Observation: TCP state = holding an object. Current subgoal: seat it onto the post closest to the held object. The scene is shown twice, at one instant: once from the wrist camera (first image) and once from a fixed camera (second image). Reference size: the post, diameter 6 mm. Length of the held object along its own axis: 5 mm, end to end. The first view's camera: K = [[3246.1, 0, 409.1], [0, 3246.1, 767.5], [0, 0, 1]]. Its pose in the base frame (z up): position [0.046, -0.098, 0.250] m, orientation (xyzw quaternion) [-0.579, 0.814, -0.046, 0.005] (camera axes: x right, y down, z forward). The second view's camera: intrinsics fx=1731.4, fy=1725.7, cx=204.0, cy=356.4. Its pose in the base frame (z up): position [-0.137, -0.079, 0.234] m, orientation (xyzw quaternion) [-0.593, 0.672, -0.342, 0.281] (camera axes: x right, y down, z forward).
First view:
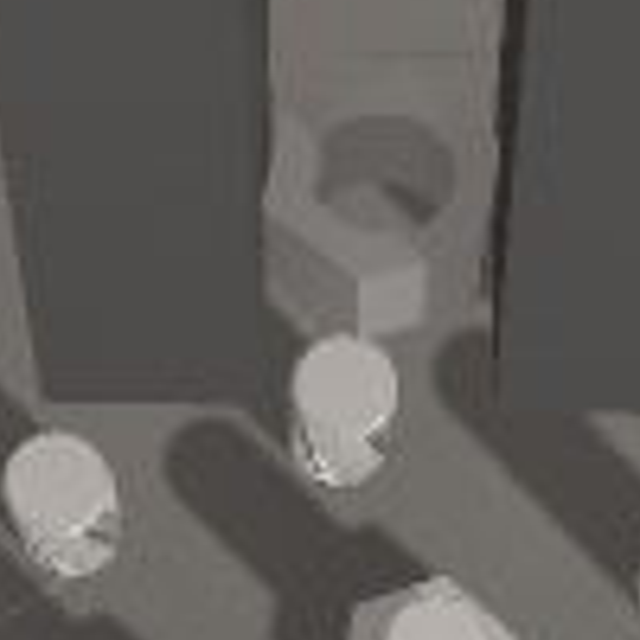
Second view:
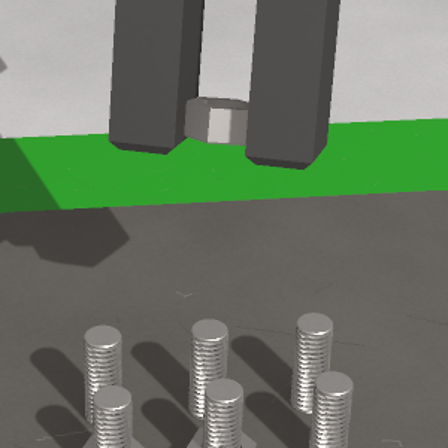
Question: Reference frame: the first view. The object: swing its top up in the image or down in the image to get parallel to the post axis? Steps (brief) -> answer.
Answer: Bottom at (379, 240)
10 mm back along its center line: (386, 104)
If it were straight, that would be at (388, 182)
The difference has a component of 81.9 px up in the image
At about 23.65 px/mm, that's 81.9 / 23.65 = 3.5 mm
Its top leans asin(3.5 / 10) = 20° that way, so its bottom points down in the image
=> Down
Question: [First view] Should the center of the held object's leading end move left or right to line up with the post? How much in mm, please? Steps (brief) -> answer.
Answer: Bottom at (379, 240), post at (345, 385)
Gap along the axis ≈ 34.7 mm
Pushed straight on, it lands at (357, 393)
Its miss has a component of 12.1 px right
Scale that way ≈ 18.16 px/mm
Offset = 12.1 / 18.16 = 0.7 mm
=> 0.7 mm left
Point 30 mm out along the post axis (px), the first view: (361, 255)
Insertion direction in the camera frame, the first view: [-0.04, 0.08, 1.00]
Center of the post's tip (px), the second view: (209, 329)
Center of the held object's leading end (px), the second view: (220, 138)
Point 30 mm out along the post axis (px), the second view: (215, 164)
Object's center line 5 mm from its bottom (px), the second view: (224, 104)
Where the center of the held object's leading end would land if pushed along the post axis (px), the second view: (213, 331)
